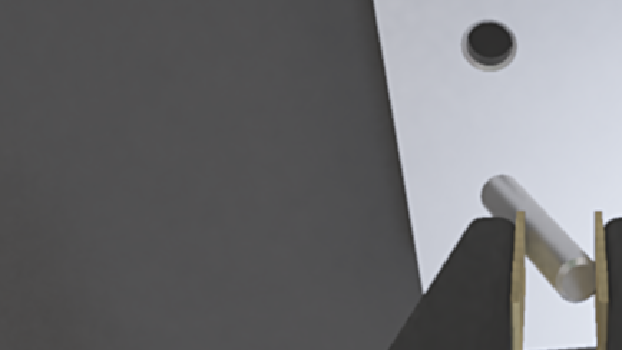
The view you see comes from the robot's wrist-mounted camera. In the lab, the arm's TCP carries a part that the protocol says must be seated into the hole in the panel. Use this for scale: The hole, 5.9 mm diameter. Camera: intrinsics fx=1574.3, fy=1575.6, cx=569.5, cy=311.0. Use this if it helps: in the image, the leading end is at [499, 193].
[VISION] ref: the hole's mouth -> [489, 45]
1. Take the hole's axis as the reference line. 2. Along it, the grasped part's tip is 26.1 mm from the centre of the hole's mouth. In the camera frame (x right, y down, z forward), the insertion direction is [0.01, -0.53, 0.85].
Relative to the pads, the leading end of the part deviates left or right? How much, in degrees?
18 degrees left
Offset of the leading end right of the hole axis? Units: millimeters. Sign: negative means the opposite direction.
3.3
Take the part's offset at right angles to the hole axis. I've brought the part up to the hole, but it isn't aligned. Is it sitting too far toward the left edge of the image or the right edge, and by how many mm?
The right edge, 3.3 mm
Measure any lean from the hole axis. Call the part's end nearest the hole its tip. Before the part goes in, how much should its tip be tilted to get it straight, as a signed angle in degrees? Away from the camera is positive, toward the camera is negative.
-12°
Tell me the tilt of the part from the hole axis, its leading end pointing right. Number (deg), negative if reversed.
-18
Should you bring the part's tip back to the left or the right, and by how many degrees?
The right, 18°
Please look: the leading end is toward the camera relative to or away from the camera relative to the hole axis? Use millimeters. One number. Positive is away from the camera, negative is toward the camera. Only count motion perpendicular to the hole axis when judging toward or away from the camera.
6.6
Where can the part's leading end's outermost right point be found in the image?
[514, 193]
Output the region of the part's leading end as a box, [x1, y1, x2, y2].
[483, 177, 514, 208]
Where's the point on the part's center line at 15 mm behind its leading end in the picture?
[538, 236]
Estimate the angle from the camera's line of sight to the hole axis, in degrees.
23
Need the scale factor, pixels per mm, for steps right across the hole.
8.0
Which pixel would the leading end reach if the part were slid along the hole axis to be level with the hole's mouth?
[509, 97]
